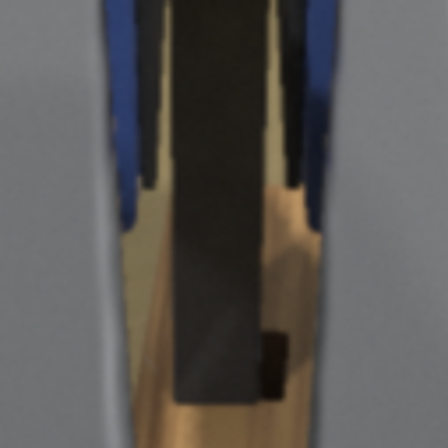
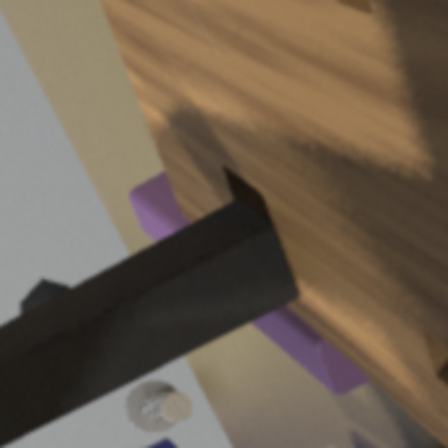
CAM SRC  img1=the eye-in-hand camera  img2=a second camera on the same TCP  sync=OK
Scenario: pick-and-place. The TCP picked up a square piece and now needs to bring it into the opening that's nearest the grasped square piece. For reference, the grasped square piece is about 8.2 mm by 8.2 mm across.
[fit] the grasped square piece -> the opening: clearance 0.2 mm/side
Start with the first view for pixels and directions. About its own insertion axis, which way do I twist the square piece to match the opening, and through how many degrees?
Clockwise, through 5 degrees.

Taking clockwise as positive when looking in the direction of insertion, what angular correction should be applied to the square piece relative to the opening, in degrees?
5°

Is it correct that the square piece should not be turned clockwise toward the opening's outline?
No

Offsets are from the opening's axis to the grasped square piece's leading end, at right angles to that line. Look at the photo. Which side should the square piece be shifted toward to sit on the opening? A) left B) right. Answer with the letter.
B

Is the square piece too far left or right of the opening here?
left

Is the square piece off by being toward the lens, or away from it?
Toward the lens, 1.2 mm.

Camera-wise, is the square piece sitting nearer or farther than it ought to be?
nearer

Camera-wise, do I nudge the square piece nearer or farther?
farther
